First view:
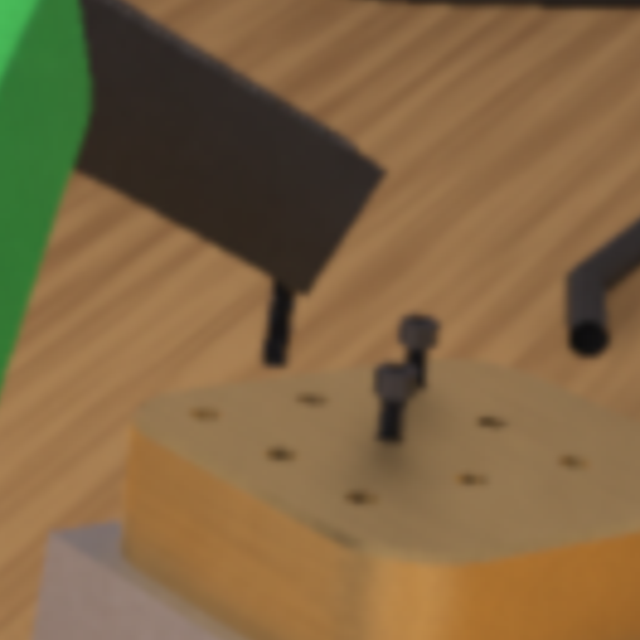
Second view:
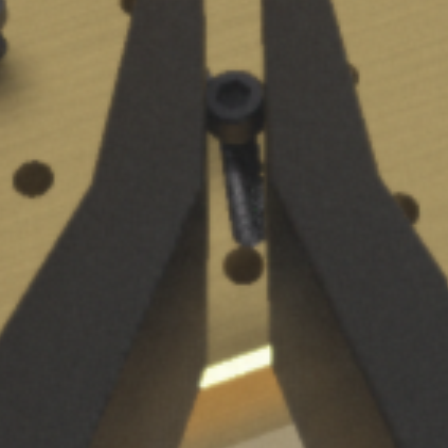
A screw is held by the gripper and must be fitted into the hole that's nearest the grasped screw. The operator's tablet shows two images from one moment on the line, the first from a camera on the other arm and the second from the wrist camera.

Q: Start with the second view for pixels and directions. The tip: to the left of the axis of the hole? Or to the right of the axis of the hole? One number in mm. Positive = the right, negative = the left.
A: 0.6

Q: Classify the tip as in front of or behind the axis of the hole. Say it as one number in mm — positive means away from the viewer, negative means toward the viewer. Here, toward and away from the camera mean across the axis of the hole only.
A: -2.0

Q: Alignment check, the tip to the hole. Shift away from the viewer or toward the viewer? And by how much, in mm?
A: 2.0 mm away

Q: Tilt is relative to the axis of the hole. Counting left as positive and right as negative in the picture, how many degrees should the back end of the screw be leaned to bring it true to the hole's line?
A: -2°

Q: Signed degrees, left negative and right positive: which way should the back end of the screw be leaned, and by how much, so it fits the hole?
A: +2°

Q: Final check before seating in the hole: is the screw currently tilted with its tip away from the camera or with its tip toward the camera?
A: It is tilted with its tip 3° toward the camera.

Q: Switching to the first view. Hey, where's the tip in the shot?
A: [273, 365]

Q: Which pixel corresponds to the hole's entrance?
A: [281, 454]

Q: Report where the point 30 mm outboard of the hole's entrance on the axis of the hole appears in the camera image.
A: [309, 170]

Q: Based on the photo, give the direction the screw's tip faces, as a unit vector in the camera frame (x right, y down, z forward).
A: [-0.16, 0.98, 0.15]

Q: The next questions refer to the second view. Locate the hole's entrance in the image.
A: [243, 265]

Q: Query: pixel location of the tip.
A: [249, 232]

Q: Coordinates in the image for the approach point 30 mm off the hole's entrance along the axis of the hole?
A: [235, 76]

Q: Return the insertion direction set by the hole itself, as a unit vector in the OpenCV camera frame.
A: [-0.03, 0.58, 0.82]

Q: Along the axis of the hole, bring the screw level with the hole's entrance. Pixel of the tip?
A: [251, 287]

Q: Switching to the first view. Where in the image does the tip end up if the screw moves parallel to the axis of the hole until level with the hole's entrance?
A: [264, 457]

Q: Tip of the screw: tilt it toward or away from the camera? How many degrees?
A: Away, 3°

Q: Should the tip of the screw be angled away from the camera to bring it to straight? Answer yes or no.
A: yes

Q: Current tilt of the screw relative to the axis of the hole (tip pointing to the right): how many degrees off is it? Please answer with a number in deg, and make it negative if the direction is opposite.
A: -2
